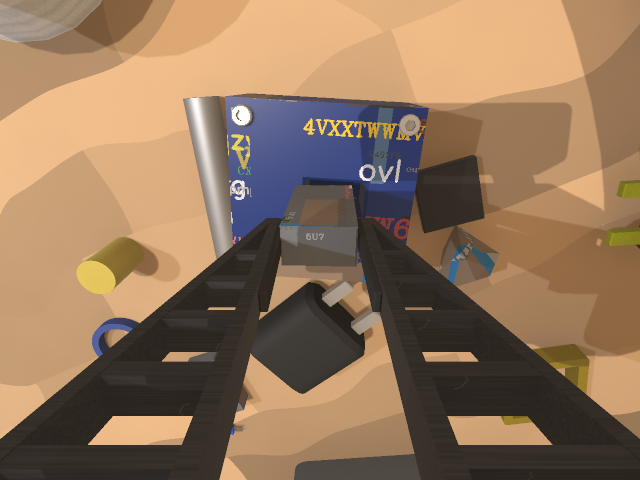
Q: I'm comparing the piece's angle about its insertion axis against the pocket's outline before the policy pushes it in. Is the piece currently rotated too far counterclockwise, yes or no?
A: Yes.

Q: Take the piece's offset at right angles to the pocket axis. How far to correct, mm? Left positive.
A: -4 mm
